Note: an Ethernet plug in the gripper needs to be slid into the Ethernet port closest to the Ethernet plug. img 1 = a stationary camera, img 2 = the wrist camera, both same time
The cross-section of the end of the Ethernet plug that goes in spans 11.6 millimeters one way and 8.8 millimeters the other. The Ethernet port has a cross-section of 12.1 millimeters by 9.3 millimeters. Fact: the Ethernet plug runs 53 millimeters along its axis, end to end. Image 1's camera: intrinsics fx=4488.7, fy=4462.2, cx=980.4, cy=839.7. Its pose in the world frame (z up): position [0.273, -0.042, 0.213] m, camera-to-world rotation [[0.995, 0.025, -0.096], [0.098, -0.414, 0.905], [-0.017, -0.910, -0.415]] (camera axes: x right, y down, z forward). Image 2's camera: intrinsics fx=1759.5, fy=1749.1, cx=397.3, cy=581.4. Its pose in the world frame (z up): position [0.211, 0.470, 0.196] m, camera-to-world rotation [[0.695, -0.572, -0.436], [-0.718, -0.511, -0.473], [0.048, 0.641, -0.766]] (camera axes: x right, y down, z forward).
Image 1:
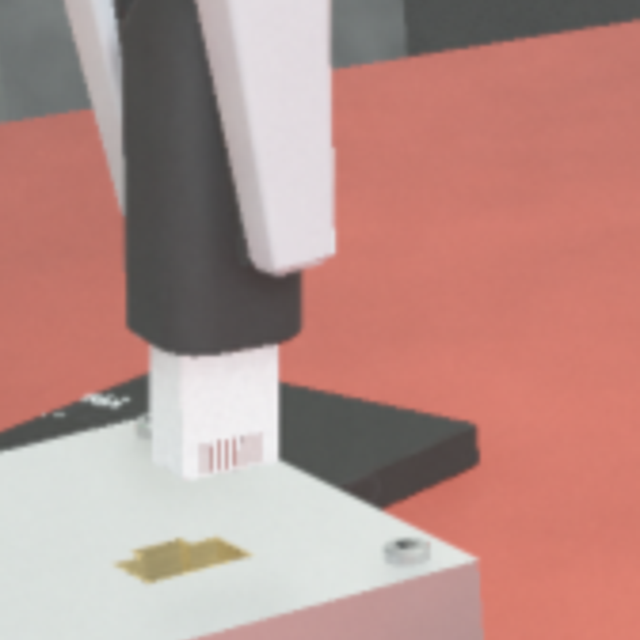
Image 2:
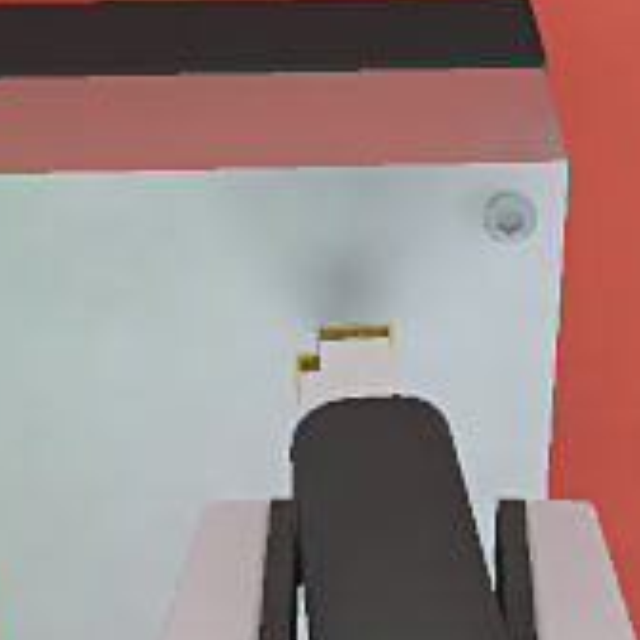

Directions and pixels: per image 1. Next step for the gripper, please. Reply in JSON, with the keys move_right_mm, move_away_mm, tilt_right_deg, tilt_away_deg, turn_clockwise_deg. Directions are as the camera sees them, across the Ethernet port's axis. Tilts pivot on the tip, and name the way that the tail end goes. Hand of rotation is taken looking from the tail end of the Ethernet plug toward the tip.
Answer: {"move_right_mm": -4.3, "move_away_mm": -2.6, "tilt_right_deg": -4, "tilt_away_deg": 2, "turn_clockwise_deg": 0}
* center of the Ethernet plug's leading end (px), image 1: (215, 462)
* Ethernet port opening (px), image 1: (183, 560)
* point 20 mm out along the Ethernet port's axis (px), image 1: (166, 383)
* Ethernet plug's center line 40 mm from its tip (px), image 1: (212, 102)
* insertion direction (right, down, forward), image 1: [0.02, 0.91, 0.41]
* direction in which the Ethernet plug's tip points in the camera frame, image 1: [-0.07, 0.90, 0.43]
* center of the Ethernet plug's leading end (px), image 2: (354, 389)
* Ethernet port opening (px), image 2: (355, 377)
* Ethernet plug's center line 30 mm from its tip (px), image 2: (389, 570)
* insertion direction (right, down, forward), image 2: [-0.05, -0.64, 0.77]
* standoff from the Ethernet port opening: 9.8 mm
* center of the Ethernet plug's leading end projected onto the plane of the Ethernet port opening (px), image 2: (352, 336)
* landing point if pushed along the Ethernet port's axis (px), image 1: (223, 548)
